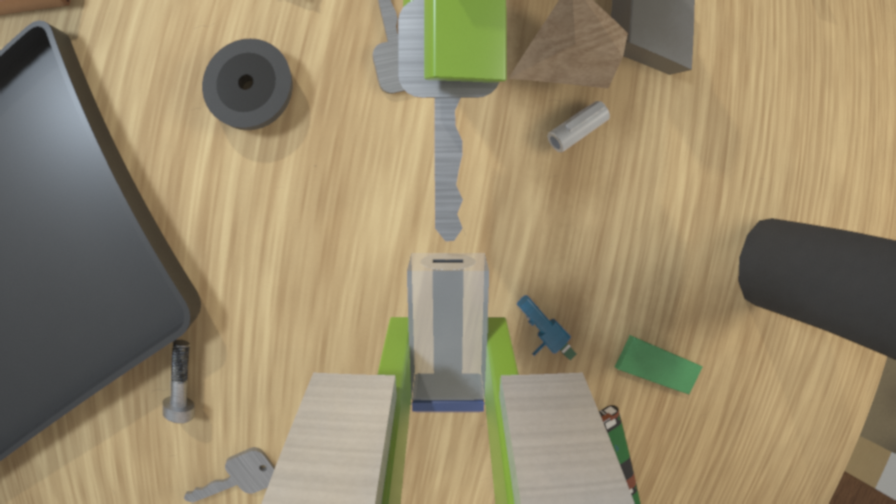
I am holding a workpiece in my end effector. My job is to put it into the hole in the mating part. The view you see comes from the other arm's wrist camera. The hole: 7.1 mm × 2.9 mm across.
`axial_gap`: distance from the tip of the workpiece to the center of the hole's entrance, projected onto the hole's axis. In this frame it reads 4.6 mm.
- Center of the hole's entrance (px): (447, 261)
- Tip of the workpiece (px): (449, 239)
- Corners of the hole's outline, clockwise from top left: (432, 259), (463, 259), (463, 263), (432, 263)
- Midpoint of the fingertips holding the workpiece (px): (451, 82)
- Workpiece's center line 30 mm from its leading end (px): (449, 108)
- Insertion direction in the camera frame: [0.00, 0.96, 0.28]
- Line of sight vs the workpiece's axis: 75°
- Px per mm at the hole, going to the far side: 1.3
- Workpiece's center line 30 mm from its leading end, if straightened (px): (449, 108)
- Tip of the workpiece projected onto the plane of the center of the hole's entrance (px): (449, 258)
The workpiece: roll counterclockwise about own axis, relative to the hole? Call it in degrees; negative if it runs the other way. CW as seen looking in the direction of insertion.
3
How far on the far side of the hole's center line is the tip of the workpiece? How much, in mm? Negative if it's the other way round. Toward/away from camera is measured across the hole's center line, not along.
1.9
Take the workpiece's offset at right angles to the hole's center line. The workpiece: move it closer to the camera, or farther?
Closer
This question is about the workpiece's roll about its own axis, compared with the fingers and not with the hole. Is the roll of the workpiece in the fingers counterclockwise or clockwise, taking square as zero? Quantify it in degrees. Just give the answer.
Clockwise, 20°
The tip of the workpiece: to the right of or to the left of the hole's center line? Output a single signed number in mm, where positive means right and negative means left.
0.3
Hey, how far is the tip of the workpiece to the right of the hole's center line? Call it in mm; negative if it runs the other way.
0.3
